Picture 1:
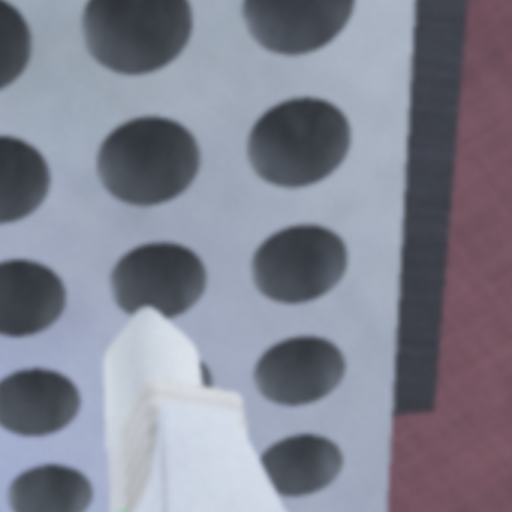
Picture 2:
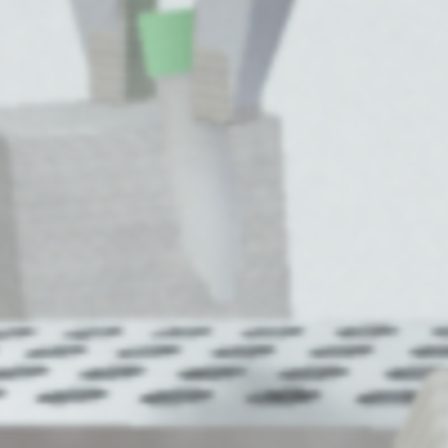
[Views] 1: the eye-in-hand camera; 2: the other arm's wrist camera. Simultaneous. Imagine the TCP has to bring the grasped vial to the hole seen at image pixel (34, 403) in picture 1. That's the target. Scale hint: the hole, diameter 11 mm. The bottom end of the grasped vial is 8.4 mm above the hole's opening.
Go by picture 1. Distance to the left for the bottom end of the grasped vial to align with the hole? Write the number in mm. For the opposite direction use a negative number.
14
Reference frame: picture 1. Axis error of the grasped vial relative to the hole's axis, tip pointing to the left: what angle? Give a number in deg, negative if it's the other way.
-3
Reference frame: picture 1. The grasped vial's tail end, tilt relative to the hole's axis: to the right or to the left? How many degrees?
3° left
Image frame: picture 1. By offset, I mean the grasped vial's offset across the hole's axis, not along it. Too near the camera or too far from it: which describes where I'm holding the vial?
Too near the camera.
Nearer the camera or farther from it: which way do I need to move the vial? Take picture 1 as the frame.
Farther from it.
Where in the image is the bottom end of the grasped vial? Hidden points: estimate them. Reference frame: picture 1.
(146, 317)
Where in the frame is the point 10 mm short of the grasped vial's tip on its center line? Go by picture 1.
(151, 372)
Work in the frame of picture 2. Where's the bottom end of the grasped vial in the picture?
(224, 300)
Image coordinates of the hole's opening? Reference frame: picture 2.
(314, 372)
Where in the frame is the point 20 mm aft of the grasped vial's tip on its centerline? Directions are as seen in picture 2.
(203, 171)
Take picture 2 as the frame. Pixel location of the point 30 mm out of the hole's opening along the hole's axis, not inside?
(302, 165)
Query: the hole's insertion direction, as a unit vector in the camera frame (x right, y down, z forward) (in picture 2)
[0.06, 0.96, 0.26]
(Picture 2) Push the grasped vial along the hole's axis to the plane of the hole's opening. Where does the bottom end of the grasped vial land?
(227, 354)
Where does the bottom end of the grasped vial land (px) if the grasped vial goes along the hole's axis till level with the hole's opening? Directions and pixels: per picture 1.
(139, 269)
